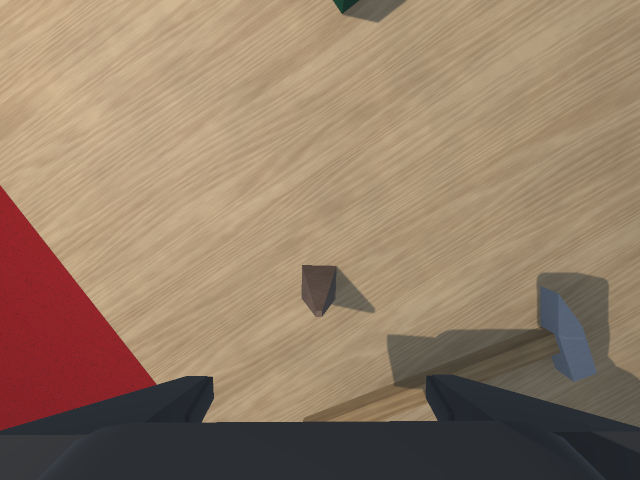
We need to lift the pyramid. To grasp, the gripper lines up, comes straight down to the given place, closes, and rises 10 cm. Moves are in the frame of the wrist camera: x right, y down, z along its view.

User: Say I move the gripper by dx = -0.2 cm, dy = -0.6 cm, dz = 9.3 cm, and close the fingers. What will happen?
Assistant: It's held firmly, and lifts cleanly.
